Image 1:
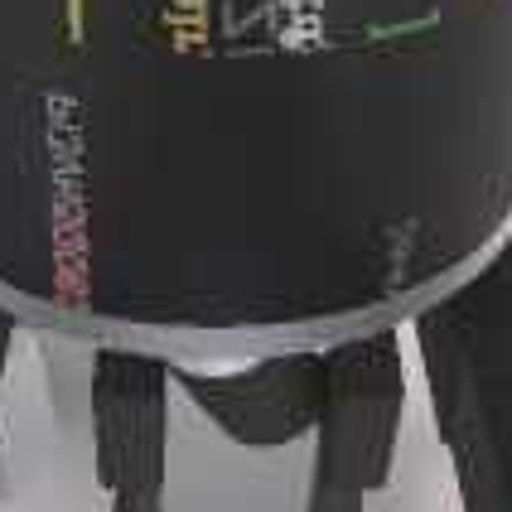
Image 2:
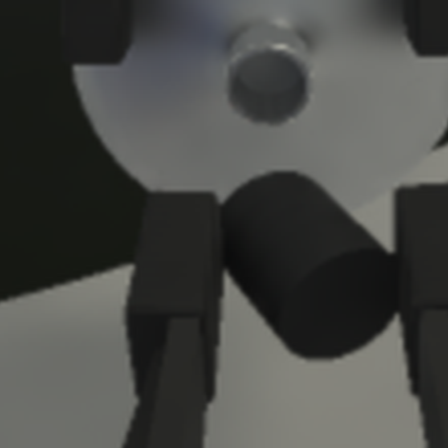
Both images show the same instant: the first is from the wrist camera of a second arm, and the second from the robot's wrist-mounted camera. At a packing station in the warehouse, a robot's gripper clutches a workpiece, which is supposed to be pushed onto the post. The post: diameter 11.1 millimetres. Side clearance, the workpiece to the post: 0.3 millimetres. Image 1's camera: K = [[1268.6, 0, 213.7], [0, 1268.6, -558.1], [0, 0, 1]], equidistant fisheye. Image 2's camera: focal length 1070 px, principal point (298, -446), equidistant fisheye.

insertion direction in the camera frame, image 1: [0.00, -1.00, 0.05]
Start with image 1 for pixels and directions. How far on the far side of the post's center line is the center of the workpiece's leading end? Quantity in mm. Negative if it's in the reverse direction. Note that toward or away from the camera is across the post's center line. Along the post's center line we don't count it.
15.7
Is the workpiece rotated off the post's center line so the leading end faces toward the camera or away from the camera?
toward
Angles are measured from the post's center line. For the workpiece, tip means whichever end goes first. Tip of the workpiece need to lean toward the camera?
No
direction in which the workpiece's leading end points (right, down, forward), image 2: [-0.46, 0.01, 0.89]
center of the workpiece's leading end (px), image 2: (268, 223)
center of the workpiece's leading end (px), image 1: (209, 317)
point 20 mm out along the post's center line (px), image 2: (267, 131)
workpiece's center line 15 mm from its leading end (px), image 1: (263, 382)
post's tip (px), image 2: (268, 85)
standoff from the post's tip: 8.1 mm
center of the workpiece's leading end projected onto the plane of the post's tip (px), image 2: (268, 200)
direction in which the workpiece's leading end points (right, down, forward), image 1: [-0.43, -0.89, -0.17]
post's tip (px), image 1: (214, 345)
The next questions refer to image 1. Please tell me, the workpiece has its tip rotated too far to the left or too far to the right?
Too far to the left.
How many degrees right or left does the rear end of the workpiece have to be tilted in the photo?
25.5° left.
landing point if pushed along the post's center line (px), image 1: (209, 263)
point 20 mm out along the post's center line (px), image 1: (214, 476)
